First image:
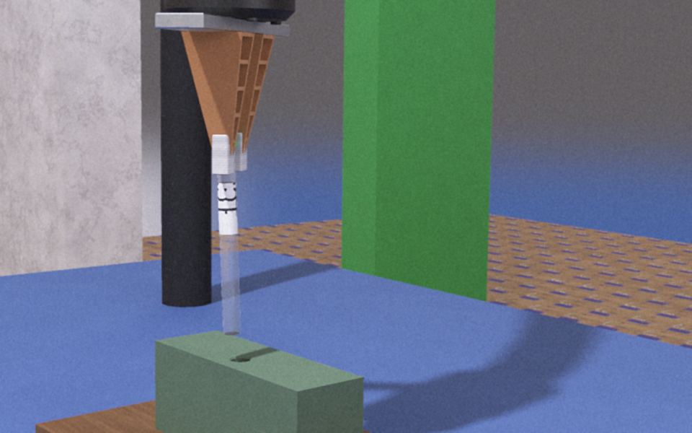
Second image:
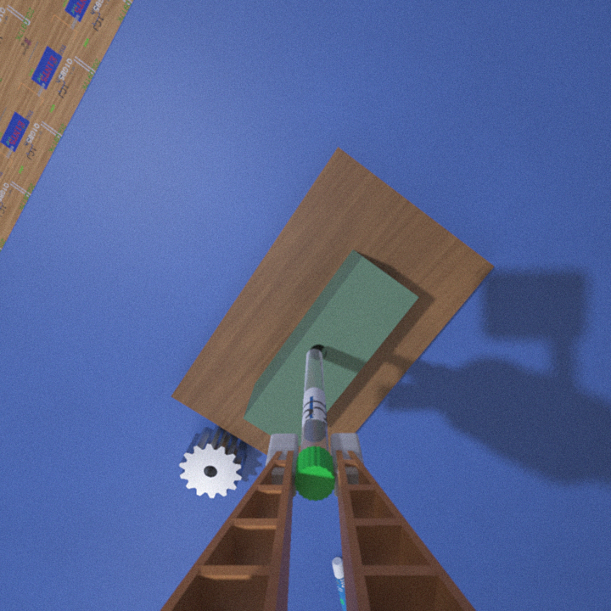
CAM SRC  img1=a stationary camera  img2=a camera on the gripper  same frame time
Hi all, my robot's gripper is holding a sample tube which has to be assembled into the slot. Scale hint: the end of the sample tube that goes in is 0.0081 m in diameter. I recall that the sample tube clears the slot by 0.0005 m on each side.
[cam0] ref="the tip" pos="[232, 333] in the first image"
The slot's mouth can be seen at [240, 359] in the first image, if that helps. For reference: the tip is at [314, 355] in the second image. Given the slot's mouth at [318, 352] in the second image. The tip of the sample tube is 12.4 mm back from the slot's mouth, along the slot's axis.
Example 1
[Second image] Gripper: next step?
Tilt the sample tube's tail end 2° away from the camera, pivoting on its tip. Shift the sample tube 2 mm right and 3 mm away from the camera. Then guide it straight in.
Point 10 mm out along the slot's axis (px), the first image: [240, 337]
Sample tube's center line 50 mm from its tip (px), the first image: [228, 223]
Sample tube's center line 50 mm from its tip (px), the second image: [314, 402]
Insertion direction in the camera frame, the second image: [0.02, -0.24, 0.97]
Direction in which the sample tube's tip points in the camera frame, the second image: [0.02, -0.20, 0.98]
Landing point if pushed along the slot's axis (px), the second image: [314, 347]
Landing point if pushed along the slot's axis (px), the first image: [232, 360]
